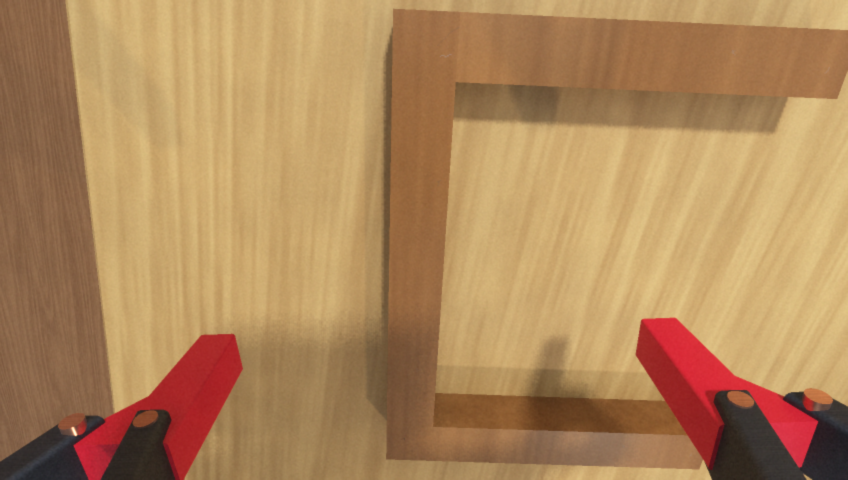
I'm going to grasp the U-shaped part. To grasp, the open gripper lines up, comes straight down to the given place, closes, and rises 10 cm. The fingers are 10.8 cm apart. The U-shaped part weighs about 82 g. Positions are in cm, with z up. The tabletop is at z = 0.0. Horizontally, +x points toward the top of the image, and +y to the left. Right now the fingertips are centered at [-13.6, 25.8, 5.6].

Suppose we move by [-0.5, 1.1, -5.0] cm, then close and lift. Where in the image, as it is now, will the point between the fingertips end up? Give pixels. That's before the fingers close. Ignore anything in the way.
[402, 276]

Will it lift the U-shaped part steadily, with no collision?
Yes.
